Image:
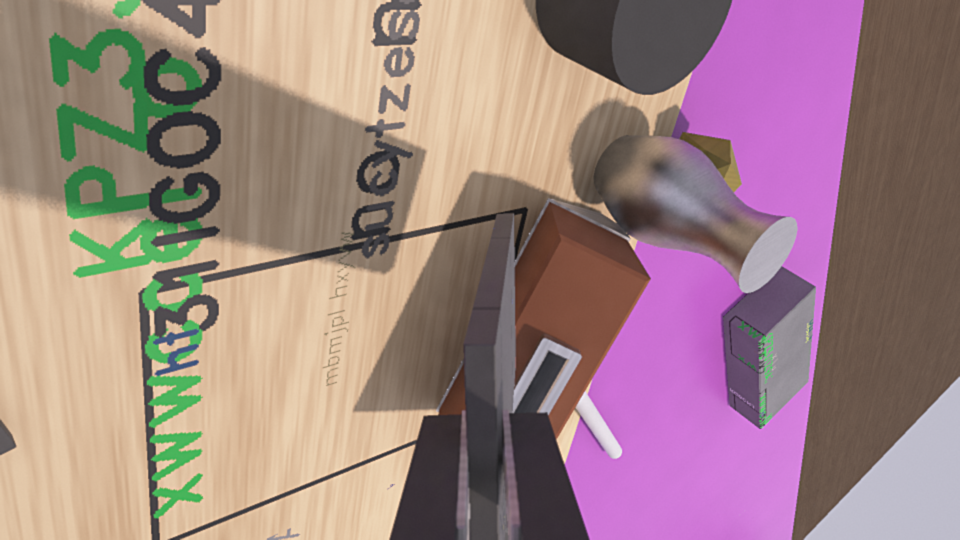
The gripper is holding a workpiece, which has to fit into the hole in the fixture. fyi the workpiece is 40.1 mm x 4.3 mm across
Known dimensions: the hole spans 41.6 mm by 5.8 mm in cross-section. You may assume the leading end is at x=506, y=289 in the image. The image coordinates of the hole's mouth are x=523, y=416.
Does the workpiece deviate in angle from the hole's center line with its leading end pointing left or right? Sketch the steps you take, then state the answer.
Leading end at x=506, y=289
50 mm back along its center line: x=498, y=356
If it were straight, that would be at x=509, y=368
The difference has a component of 10.5 px left
At about 5.02 px/mm, that's 10.5 / 5.02 = 2.1 mm
Its tail end leans asin(2.1 / 50) = 2° that way, so its leading end points right
So: right
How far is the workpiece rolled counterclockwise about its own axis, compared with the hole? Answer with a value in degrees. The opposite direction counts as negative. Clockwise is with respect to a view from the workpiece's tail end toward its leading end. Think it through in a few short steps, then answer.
Across its leading end, its midline runs from x=498, y=289 to x=514, y=289
Matched to the hole, that would run from x=499, y=286 to x=513, y=293
So it's rolled about 28° counterclockwise
So: 28
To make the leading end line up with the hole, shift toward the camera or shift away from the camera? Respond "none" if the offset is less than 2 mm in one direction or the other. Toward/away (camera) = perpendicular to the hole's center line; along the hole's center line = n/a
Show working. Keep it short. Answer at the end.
Leading end at x=506, y=289, hole at x=523, y=416
Gap along the axis ≈ 8.2 mm
Pushed straight in, it lands at x=506, y=280
Its miss has a component of 137.0 px toward the camera
Scale that way ≈ 3.35 px/mm
Offset = 137.0 / 3.35 = 40.9 mm
So: away
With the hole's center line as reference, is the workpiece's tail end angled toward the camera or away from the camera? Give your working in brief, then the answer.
If it were straight, the workpiece would be seen about 18° from end-on
It's seen about 16° from end-on
Its tail end leans 18 - 16 = 2° toward the camera, so its leading end points away from the camera
So: toward
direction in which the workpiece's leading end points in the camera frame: [0.07, -0.24, 0.97]
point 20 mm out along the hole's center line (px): x=525, y=452
